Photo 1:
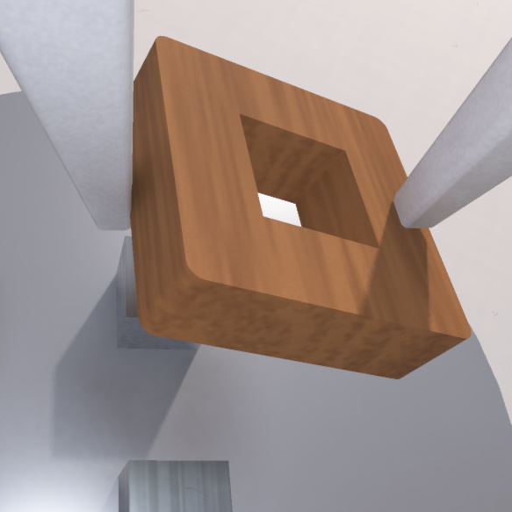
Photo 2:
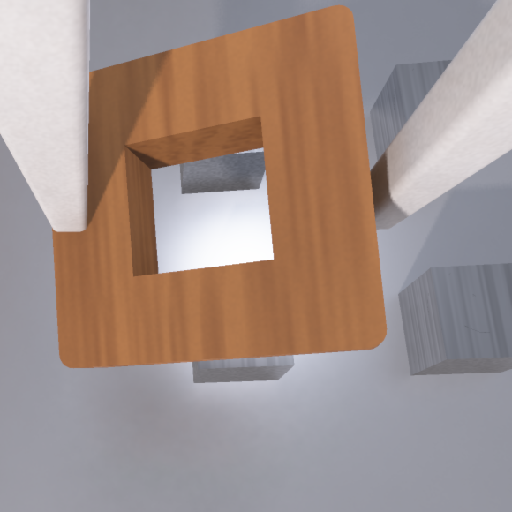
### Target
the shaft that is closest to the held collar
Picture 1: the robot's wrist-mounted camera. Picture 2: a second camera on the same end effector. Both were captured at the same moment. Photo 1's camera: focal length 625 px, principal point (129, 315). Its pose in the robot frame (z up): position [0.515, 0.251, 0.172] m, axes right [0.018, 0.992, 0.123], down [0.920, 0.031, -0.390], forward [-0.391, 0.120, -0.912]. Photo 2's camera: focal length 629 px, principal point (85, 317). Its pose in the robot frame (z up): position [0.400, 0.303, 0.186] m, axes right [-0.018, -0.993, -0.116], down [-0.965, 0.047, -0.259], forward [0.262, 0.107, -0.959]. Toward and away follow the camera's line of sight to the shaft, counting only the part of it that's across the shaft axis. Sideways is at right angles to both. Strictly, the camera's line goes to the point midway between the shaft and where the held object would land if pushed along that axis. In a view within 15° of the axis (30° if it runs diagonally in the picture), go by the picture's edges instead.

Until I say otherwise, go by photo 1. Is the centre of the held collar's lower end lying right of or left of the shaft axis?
right

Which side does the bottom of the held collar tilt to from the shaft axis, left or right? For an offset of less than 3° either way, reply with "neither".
left

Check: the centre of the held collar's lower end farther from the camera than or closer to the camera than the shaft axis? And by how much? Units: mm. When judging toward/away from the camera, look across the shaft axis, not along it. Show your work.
Photo 1: bottom at (257, 235), shaft at (170, 277)
Photo 2: bottom at (214, 218), shaft at (241, 321)
Let g be the gap along the axis, d the offset away from photo 1's camera, and s the offset to the right in photo 1
s ≈ 13.4 mm
In photo 1 it looks 14.1 mm out along the axis: 0.48 g + 0.87 d - 0.07 s = 14.1
In photo 2 it looks 16.4 mm out along the axis: 0.28 g - 0.96 d - 0.03 s = 16.4
Solving: g = 41.2 mm, d = -5.5 mm
Answer: 5.5 mm closer

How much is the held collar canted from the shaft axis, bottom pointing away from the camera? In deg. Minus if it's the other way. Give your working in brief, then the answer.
Bottom at (257, 235)
10 mm back along its center line: (287, 202)
If it were straight, that would be at (274, 207)
The difference has a component of 12.5 px farther from the camera
At about 4.36 px/mm, that's 12.5 / 4.36 = 2.9 mm
Its rear end leans asin(2.9 / 10) = 17° that way, so its bottom points closer to the camera
Answer: -17
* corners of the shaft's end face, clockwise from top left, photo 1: (124, 235), (211, 239), (217, 319), (126, 317)
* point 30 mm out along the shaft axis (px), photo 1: (195, 216)
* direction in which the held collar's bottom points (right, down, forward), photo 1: [-0.41, 0.51, 0.75]
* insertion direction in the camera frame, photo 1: [-0.12, 0.39, 0.91]
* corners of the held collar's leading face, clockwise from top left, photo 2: (77, 113), (353, 46), (385, 348), (93, 368)
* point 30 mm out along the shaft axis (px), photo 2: (259, 285)
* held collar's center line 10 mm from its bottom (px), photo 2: (202, 206)
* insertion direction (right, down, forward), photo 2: [0.12, 0.26, 0.96]
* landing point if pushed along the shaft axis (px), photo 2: (201, 282)
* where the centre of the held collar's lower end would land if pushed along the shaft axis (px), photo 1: (208, 316)

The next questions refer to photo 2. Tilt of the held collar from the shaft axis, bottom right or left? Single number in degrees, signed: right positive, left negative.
13

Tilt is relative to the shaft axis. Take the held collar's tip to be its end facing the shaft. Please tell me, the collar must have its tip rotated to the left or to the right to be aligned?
To the left.

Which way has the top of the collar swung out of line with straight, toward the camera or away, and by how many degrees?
Toward the camera, 16°
